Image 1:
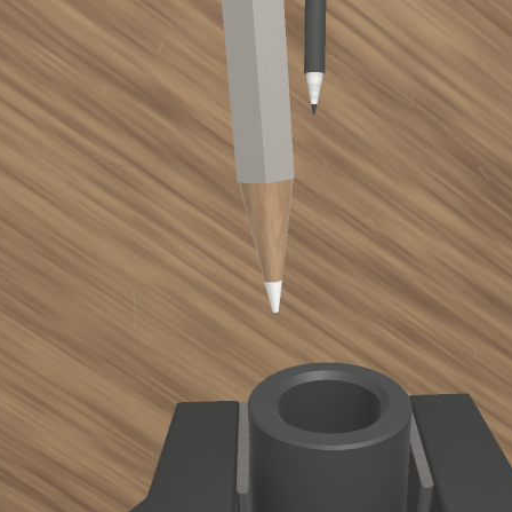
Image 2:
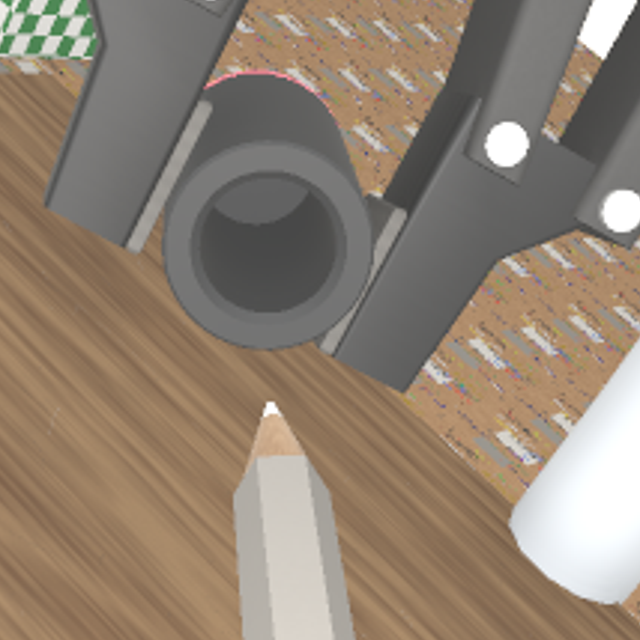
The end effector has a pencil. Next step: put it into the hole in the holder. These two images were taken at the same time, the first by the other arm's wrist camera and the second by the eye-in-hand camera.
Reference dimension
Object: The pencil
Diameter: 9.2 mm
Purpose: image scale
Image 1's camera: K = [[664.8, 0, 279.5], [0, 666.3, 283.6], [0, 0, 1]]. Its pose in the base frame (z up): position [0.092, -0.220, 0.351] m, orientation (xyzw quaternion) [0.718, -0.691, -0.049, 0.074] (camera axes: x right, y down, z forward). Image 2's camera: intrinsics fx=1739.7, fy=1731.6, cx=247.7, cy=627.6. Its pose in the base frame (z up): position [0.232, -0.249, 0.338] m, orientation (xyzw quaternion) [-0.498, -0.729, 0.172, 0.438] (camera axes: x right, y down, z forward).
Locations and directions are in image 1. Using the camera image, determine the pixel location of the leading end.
(275, 311)

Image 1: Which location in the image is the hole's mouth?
(329, 399)

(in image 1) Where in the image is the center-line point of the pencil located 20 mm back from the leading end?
(265, 179)

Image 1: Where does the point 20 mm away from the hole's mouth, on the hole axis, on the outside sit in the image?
(330, 262)

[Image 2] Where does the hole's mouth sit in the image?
(268, 249)

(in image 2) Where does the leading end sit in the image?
(270, 405)

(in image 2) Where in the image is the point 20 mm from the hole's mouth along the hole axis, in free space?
(276, 305)

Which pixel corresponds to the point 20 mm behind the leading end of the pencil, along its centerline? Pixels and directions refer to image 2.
(281, 492)

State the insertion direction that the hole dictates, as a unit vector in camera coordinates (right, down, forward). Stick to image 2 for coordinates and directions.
[-0.03, -0.46, 0.89]

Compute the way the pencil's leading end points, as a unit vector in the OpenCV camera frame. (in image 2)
[-0.04, -0.53, 0.85]

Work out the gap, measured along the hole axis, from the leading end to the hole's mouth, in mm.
7.9

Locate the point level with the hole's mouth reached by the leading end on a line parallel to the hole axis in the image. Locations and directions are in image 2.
(267, 380)

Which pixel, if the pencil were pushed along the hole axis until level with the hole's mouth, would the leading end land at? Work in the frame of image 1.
(276, 357)

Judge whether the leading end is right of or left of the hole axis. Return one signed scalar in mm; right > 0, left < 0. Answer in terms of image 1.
-7.6

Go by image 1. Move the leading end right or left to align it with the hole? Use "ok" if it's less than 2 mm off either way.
Right

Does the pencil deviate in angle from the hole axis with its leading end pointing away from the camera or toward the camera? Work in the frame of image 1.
Toward

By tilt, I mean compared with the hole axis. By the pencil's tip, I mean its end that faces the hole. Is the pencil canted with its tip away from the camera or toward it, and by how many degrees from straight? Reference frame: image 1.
Tip toward the camera, 3°

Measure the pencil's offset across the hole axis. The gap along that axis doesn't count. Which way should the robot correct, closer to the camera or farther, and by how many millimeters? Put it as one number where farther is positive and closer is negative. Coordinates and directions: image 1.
-12.4 mm

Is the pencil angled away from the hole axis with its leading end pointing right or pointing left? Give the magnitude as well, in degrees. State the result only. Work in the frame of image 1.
3 degrees right

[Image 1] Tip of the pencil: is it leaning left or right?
Right.

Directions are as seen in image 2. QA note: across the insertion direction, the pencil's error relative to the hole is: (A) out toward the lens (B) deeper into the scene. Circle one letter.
B
